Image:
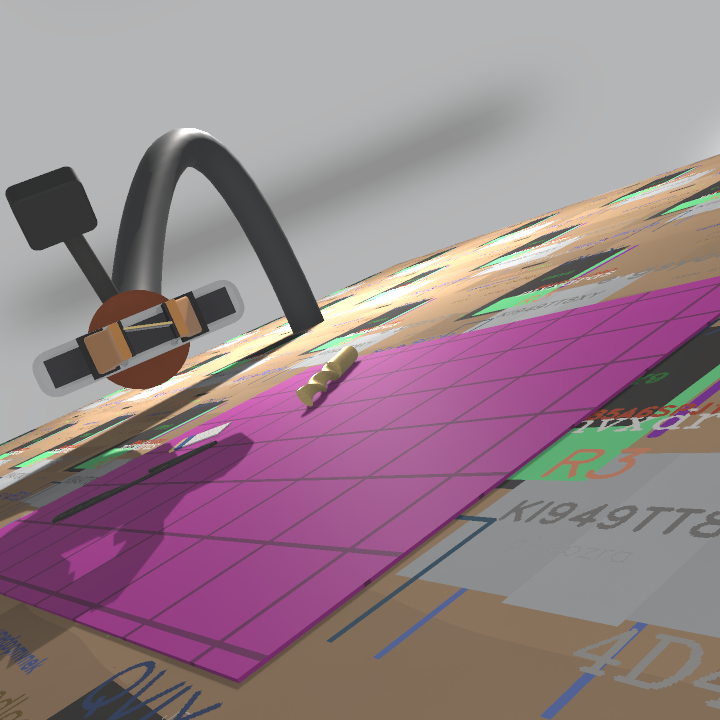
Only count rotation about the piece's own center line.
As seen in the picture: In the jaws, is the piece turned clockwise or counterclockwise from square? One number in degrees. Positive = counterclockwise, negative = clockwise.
-15.4
